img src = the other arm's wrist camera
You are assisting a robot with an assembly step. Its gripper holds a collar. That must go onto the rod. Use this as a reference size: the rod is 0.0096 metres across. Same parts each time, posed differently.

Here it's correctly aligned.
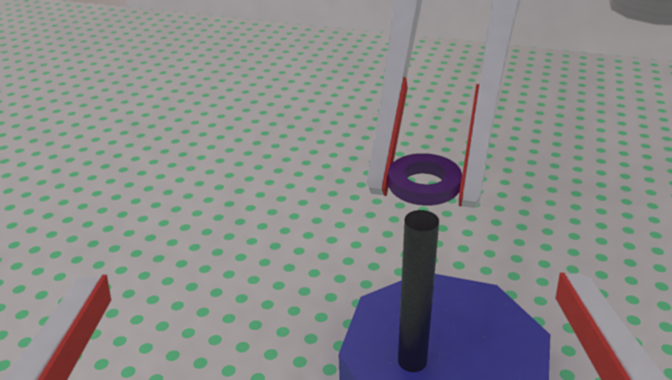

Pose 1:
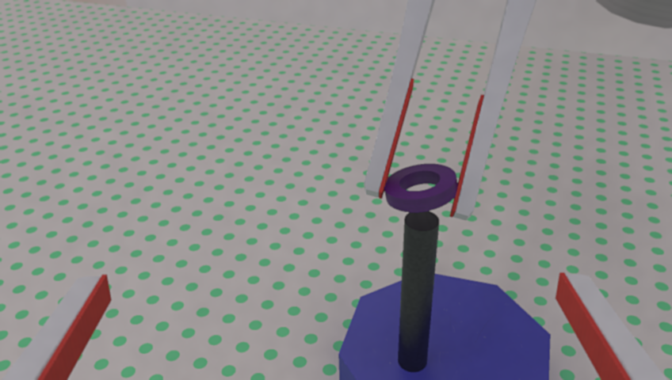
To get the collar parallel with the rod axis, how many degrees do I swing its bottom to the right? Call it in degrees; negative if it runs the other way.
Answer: -11.6

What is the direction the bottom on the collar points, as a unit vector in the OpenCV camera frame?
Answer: [0.21, 0.86, 0.46]

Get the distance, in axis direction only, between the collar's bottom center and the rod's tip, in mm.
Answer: 10.0 mm

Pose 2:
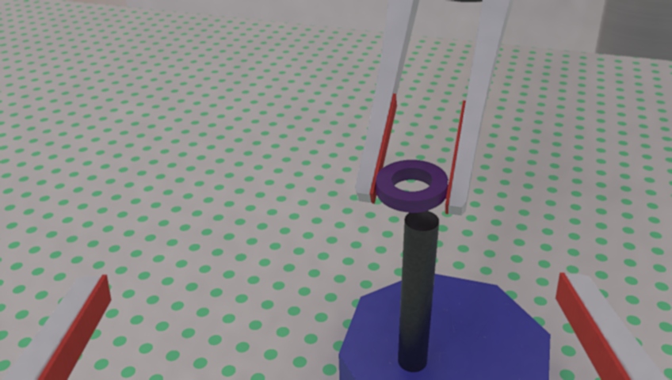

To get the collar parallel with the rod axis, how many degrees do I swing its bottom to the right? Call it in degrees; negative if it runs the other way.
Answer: -1.7

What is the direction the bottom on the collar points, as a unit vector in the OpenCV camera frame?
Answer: [0.06, 0.81, 0.59]

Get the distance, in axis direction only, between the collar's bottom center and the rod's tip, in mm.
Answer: 8.8 mm

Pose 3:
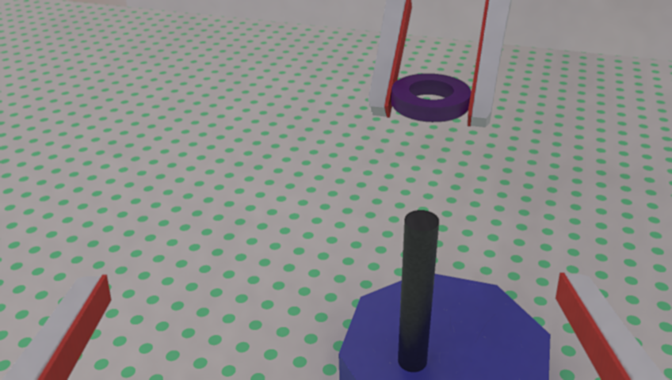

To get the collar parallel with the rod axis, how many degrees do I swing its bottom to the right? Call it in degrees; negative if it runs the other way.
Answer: 0.7

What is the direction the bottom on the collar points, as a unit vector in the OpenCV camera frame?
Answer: [0.01, 0.82, 0.57]

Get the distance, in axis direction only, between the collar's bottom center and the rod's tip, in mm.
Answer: 34.4 mm

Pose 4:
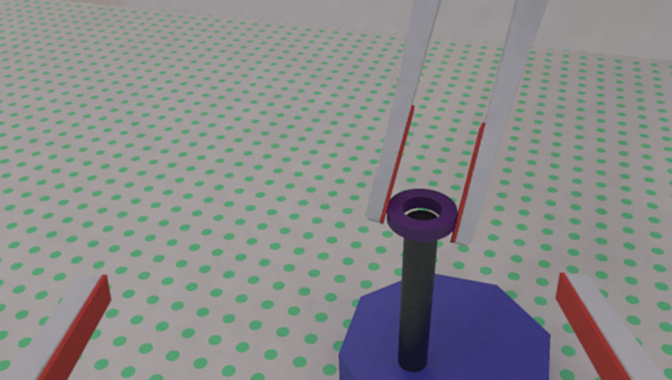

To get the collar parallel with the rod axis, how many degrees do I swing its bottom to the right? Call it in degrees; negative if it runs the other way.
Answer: 0.2

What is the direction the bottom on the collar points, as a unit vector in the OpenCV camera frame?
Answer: [0.02, 0.82, 0.58]

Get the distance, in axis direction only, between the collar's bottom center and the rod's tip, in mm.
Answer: 0.2 mm

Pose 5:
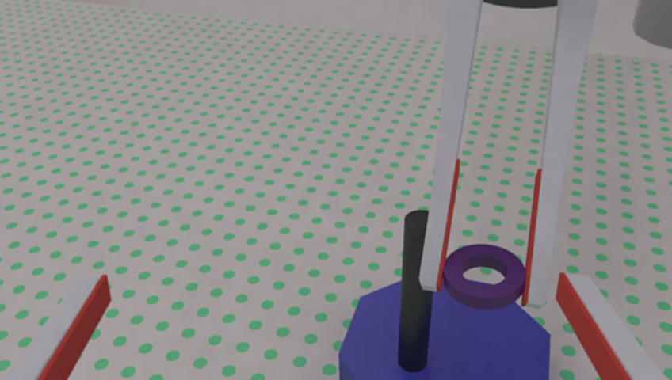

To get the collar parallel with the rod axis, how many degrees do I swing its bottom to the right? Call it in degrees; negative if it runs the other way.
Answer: -3.8

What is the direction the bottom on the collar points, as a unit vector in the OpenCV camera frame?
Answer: [0.09, 0.82, 0.56]

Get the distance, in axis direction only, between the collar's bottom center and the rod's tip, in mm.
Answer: 0.8 mm

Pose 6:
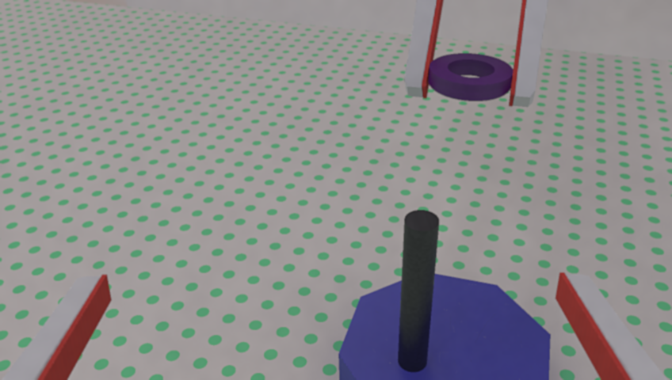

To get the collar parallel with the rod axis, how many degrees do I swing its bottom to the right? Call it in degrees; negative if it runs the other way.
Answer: 0.7

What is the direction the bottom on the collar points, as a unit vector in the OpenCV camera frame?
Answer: [0.01, 0.84, 0.55]

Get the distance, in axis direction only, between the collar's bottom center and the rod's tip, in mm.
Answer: 41.1 mm

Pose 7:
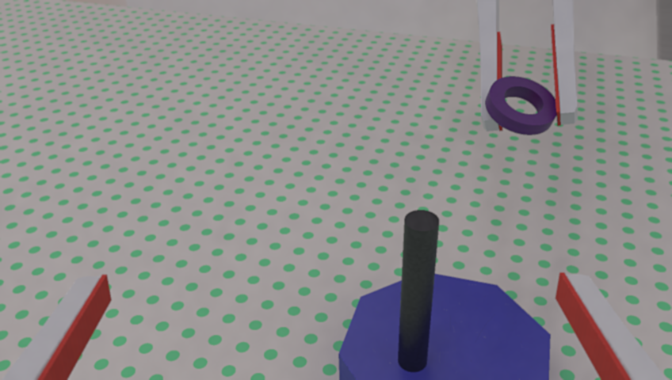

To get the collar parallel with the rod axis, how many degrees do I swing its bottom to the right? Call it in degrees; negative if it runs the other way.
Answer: 12.8

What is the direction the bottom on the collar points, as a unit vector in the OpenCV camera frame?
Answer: [-0.14, 0.62, 0.77]

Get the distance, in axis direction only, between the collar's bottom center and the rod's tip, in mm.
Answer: 24.0 mm
